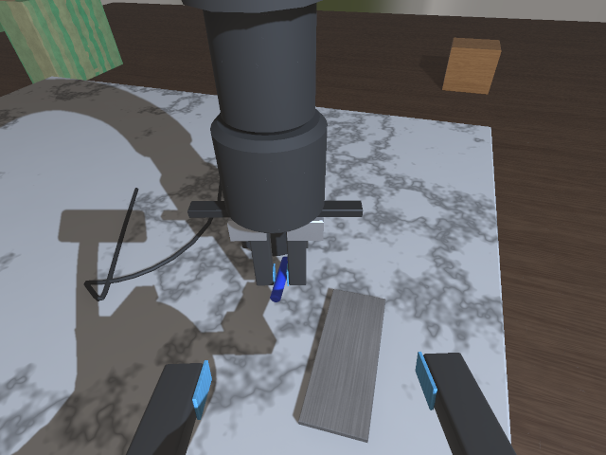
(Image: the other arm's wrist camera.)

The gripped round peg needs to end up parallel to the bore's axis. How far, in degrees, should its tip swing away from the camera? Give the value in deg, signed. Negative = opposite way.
1

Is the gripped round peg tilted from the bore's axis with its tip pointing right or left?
Right

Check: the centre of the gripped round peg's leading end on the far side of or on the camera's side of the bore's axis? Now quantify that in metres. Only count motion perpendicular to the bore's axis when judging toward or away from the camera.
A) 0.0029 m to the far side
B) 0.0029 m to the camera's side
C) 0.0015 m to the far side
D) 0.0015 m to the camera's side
A

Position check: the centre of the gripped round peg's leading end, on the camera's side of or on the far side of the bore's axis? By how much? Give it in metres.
Far side, 0.0029 m

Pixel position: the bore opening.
[288, 236]

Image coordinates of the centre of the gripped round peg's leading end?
[286, 258]

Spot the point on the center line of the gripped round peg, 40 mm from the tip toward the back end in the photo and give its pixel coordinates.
[275, 299]

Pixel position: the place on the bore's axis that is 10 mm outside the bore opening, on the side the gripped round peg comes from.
[287, 244]

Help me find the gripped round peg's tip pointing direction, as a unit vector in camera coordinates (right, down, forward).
[0.17, -0.67, 0.72]

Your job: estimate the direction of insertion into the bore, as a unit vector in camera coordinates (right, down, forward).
[0.03, -0.68, 0.74]

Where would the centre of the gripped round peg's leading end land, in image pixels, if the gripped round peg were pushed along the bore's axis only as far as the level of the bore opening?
[288, 238]

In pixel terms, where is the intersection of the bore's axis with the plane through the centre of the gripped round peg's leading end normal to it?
[286, 256]

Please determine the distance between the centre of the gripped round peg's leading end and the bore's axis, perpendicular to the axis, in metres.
0.0030 m
